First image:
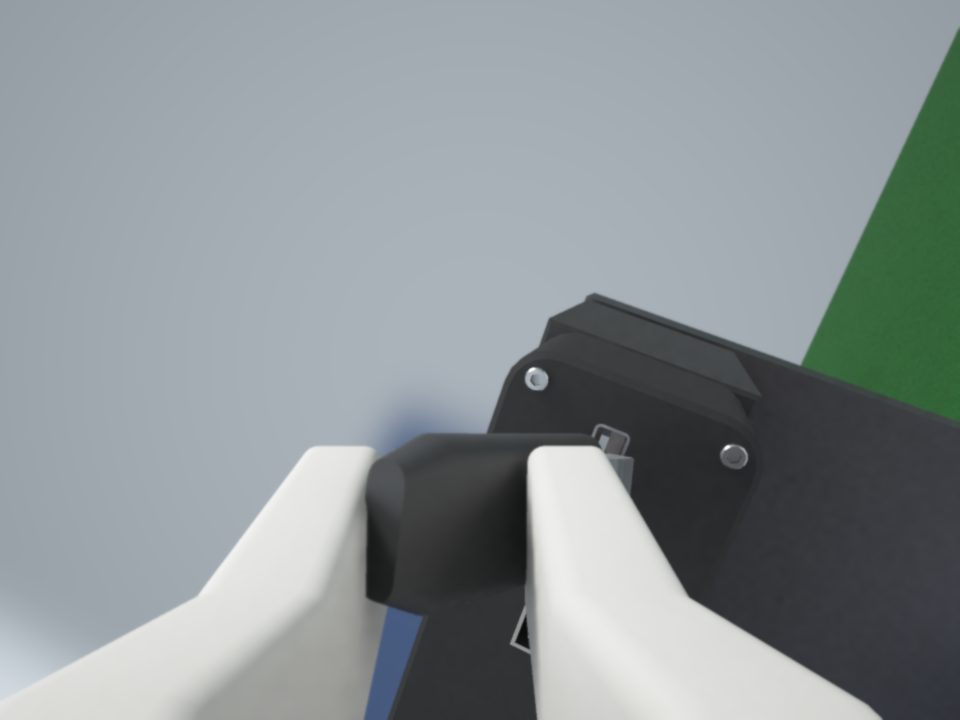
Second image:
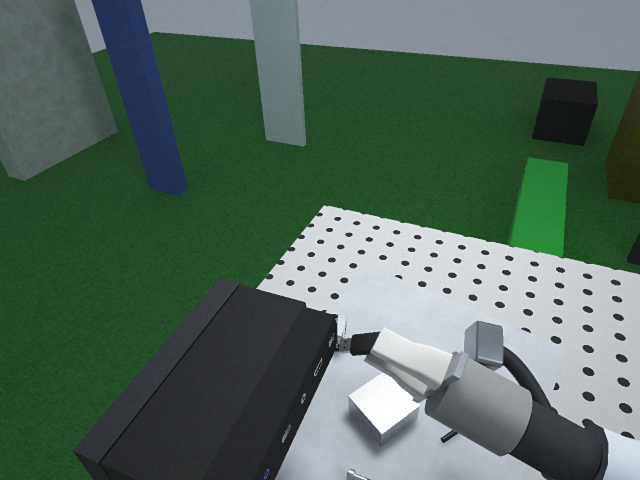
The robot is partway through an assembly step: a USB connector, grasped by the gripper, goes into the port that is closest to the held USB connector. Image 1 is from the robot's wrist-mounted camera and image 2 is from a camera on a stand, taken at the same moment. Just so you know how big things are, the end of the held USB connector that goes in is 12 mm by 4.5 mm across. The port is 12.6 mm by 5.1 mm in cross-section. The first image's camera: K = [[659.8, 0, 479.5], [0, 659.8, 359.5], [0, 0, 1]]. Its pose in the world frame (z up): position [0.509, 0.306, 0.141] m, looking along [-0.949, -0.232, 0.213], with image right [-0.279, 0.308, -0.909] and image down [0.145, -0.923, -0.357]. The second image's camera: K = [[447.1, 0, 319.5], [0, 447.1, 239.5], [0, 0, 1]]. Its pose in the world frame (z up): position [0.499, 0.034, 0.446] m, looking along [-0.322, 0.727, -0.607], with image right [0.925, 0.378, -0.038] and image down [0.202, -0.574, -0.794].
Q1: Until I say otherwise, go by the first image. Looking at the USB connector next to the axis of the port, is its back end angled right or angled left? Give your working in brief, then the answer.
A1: Tip at (617, 494)
30 mm back along its center line: (501, 511)
If it were straight, that would be at (595, 584)
The difference has a component of 112.6 px left
At about 8.74 px/mm, that's 112.6 / 8.74 = 12.9 mm
Its back end leans asin(12.9 / 30) = 25° that way, so its tip points right
Answer: left
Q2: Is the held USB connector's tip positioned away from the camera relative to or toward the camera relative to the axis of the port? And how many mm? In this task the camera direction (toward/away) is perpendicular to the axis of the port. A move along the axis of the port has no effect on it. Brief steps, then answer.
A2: The first image: tip at (617, 494), port at (600, 464)
The second image: tip at (340, 346), port at (331, 340)
Let g be the gap along the axis, d the offset away from the first image's camera, and s the offset to the right in the first image
s ≈ 3.9 mm
In the first image it looks 3.3 mm out along the axis: 0.31 g + 0.95 d - 0.05 s = 3.3
In the second image it looks 8.8 mm out along the axis: 0.97 g - 0.13 d + 0.21 s = 8.8
Solving: g = 8.4 mm, d = 1.0 mm
Answer: away, 1.0 mm
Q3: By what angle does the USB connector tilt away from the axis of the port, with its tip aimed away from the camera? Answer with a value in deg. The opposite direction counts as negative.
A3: 7
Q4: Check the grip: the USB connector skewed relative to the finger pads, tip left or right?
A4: right
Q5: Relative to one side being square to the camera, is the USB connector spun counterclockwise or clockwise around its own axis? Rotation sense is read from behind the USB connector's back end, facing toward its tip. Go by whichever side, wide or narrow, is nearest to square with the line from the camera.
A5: clockwise
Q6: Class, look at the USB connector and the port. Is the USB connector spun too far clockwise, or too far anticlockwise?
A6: anticlockwise
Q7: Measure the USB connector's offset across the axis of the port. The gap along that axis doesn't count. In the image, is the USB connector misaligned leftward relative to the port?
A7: No
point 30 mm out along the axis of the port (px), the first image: (574, 535)
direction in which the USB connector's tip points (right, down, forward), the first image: [0.63, 0.09, 0.77]
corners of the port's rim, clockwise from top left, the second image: (334, 332), (334, 336), (329, 347), (328, 343)
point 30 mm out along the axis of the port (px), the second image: (364, 349)
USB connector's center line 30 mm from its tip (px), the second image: (371, 343)
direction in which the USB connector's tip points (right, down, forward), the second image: [-0.84, 0.20, 0.51]
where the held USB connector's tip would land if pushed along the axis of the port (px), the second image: (331, 343)
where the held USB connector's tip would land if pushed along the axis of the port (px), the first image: (621, 477)
